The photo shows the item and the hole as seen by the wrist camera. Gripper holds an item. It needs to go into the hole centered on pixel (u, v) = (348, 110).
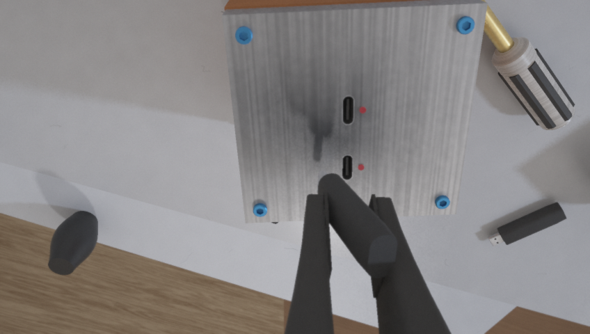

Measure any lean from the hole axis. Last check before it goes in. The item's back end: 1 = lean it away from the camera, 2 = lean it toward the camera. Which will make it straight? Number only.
1
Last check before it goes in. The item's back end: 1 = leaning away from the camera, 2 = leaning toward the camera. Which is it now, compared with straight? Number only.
2
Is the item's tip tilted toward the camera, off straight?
No.
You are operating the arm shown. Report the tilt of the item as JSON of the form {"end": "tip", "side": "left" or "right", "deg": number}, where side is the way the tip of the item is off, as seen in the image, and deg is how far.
{"end": "tip", "side": "left", "deg": 16}
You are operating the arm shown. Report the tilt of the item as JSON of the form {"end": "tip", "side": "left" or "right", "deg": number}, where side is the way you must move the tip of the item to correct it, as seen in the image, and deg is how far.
{"end": "tip", "side": "right", "deg": 16}
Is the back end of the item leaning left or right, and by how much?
Right, 16°
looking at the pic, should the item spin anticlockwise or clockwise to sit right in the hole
anticlockwise
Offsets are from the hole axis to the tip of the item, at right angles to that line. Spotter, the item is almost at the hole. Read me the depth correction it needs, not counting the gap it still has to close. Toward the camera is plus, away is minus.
+19 mm
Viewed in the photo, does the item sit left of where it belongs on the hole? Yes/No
Yes
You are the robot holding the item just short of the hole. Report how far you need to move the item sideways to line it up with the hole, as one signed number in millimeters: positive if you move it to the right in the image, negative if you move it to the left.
+13 mm
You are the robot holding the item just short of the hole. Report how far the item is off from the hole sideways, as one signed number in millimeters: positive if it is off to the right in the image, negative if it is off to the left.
-13 mm
